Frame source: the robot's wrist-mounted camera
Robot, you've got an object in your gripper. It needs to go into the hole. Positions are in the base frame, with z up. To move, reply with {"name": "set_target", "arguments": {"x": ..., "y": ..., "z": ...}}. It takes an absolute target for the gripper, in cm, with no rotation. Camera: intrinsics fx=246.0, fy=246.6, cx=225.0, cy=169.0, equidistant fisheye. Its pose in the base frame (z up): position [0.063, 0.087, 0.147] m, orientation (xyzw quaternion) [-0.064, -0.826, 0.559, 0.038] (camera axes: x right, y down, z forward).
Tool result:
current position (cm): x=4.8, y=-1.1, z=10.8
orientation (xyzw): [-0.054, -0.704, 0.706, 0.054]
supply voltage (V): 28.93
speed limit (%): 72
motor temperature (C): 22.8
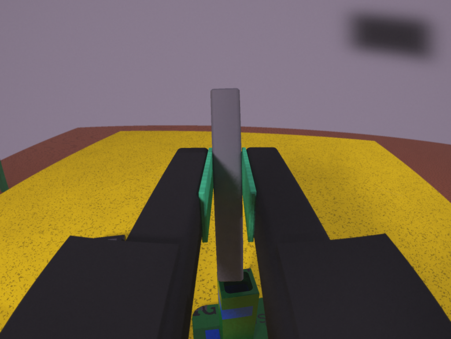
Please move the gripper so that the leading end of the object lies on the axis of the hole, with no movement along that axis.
{"name": "set_target", "arguments": {"x": 4.5, "y": -0.9, "z": 10.8}}
